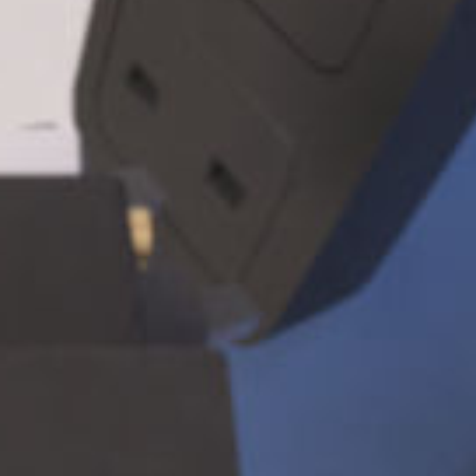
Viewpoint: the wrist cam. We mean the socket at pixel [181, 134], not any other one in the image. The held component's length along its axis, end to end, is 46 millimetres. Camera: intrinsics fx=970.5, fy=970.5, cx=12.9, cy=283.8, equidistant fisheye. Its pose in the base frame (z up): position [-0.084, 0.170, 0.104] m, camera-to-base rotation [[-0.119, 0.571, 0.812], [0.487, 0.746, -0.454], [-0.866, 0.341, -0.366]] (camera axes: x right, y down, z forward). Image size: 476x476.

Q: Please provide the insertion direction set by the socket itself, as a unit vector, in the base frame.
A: [0.00, 0.00, -1.00]

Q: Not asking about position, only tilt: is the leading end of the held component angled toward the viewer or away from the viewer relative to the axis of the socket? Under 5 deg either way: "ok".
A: away

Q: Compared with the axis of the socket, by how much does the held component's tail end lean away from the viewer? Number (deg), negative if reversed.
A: -11

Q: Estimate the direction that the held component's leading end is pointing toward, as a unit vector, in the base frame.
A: [0.22, 0.00, -0.97]

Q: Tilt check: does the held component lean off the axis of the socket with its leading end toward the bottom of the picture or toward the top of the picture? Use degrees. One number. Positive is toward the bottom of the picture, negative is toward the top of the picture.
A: 7

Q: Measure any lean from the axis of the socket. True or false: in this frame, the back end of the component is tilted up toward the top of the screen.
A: True

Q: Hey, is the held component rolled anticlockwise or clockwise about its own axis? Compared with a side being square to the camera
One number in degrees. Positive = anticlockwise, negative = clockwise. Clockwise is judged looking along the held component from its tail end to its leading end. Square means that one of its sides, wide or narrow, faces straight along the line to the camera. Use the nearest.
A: 33

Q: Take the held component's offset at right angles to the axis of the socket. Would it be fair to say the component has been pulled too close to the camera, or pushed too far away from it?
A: pulled

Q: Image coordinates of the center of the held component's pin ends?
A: (196, 247)

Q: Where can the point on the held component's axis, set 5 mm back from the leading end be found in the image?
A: (170, 253)

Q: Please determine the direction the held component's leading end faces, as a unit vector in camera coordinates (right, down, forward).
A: [0.82, -0.21, 0.54]

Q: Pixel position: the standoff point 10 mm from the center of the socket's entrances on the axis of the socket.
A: (127, 153)

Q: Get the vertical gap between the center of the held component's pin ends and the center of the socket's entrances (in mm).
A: 11 mm

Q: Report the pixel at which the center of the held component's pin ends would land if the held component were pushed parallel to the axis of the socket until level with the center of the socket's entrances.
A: (254, 223)

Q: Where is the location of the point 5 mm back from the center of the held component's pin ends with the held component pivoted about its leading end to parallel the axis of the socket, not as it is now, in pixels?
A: (167, 259)

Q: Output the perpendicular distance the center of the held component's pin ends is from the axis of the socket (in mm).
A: 18 mm
